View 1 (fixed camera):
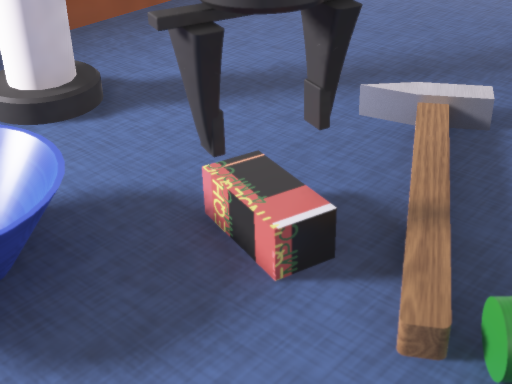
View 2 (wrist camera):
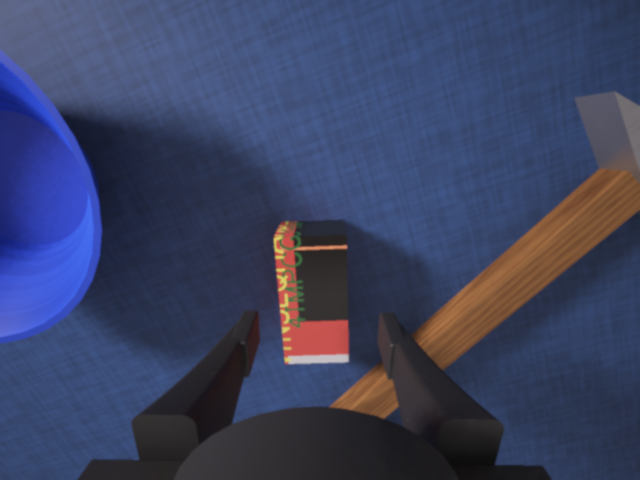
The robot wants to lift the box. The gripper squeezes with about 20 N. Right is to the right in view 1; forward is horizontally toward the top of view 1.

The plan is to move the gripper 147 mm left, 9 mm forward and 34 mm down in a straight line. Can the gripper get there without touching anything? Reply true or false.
false
